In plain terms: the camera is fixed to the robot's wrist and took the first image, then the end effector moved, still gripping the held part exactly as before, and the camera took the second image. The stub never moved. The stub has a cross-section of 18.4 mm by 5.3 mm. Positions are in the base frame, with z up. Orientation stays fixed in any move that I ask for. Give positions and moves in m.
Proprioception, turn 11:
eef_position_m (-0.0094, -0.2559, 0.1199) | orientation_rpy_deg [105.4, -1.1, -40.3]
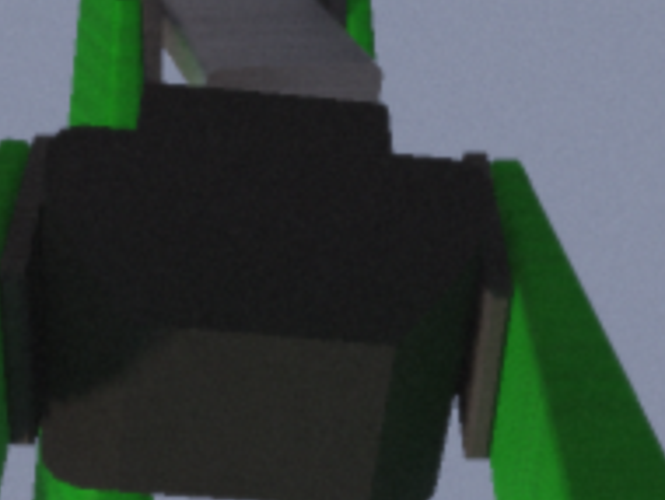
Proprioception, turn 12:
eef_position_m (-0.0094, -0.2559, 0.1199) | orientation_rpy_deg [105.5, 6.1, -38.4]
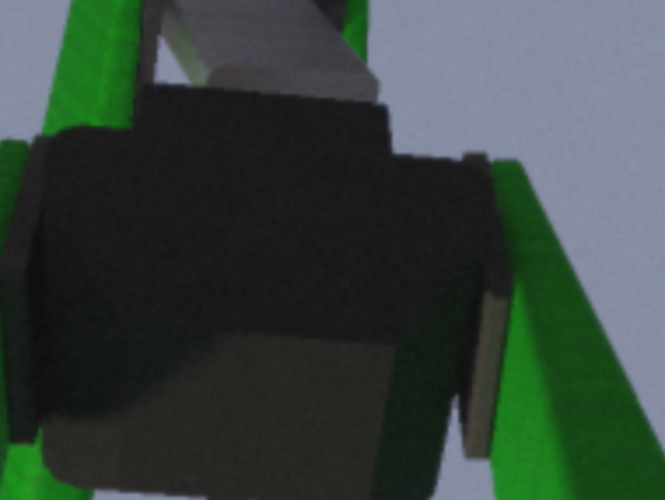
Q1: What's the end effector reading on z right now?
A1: 0.1199 m
